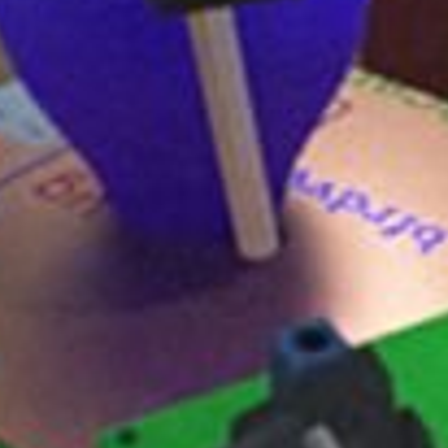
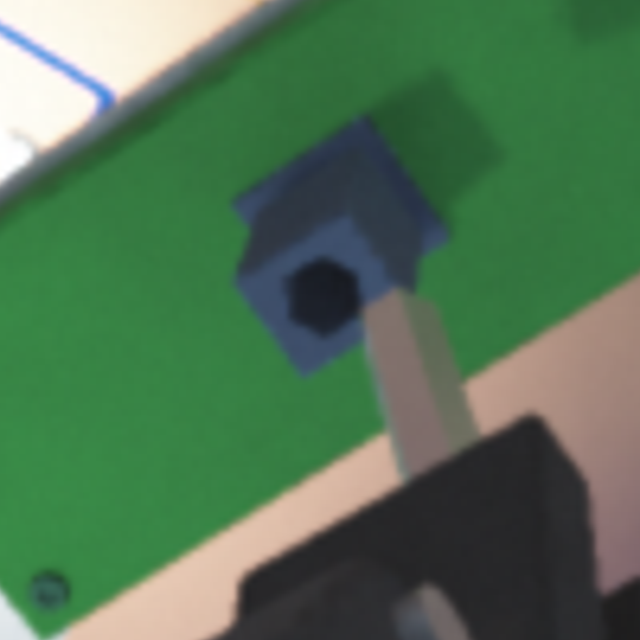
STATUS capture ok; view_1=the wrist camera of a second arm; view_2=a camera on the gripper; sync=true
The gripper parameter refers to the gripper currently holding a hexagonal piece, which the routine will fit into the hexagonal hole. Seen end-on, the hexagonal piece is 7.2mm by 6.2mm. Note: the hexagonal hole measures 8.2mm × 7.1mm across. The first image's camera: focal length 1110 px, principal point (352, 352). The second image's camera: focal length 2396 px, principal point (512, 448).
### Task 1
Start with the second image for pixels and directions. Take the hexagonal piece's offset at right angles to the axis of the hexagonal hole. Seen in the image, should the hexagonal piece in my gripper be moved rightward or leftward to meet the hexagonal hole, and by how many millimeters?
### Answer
Leftward, 7.3 mm

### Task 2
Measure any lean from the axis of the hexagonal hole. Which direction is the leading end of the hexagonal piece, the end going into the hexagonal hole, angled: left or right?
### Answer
left

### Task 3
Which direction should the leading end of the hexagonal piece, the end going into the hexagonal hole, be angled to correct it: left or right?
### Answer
right

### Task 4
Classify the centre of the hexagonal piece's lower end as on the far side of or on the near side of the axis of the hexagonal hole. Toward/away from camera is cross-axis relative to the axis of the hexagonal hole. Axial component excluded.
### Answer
near side

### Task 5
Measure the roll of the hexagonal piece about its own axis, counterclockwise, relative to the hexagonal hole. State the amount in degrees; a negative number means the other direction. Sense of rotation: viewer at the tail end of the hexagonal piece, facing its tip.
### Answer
-2
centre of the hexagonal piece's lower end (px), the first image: (260, 248)
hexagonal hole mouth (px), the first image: (311, 339)
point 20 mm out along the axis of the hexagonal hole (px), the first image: (311, 259)
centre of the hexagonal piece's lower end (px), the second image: (399, 326)
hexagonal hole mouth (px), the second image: (323, 296)
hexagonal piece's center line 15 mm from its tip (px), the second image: (422, 399)
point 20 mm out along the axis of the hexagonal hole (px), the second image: (305, 368)
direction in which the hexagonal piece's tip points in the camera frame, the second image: [-0.16, -0.43, 0.89]
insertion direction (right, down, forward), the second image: [0.00, -0.38, 0.93]
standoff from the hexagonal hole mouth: 26.1 mm
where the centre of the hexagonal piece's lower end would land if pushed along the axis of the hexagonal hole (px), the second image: (412, 236)
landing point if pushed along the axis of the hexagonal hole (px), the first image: (263, 357)

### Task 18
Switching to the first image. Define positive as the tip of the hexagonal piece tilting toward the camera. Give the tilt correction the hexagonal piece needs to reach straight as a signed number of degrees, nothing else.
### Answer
-5

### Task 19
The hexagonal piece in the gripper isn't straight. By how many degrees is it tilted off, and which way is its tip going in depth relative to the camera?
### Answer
5°, tip toward the camera

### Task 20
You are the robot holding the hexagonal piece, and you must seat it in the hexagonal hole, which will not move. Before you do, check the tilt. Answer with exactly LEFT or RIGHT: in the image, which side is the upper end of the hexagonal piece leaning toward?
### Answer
LEFT
